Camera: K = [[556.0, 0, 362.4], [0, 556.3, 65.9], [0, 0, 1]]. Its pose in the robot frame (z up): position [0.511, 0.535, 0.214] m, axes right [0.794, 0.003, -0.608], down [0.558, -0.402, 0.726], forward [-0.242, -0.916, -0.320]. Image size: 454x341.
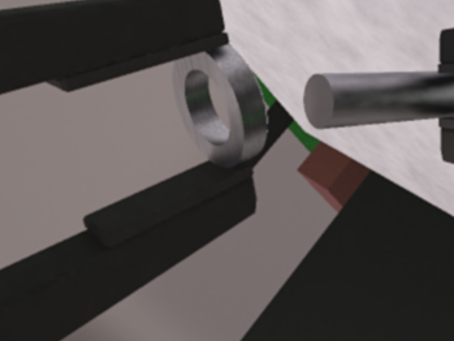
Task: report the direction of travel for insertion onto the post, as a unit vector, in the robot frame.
[0.48, -0.55, -0.69]
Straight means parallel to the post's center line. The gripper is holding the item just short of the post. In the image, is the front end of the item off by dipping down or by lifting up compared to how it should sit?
up
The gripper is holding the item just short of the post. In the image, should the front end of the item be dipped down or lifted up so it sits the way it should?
down
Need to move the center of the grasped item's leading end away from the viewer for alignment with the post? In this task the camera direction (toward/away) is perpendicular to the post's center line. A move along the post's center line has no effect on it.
no
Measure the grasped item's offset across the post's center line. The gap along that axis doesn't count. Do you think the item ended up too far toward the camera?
No
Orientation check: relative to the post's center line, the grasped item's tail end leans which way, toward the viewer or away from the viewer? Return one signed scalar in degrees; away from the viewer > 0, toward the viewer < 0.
-5.7
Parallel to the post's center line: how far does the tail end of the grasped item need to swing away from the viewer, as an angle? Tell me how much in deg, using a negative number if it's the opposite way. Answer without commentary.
5.7
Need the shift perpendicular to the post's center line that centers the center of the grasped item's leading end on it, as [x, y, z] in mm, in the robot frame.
[3.3, 2.6, 0.2]
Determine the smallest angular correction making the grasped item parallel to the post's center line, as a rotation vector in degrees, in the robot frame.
[-7, -14, 7]
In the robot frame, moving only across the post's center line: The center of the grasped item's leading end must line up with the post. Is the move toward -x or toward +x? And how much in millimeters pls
+x, 3.3 mm
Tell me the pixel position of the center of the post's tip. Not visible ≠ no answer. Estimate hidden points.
[317, 101]
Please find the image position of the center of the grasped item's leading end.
[230, 98]
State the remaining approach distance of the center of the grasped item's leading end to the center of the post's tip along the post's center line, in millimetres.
14.7 mm
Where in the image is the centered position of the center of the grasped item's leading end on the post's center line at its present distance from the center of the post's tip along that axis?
[240, 105]
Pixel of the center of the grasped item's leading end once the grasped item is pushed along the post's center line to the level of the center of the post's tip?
[305, 95]
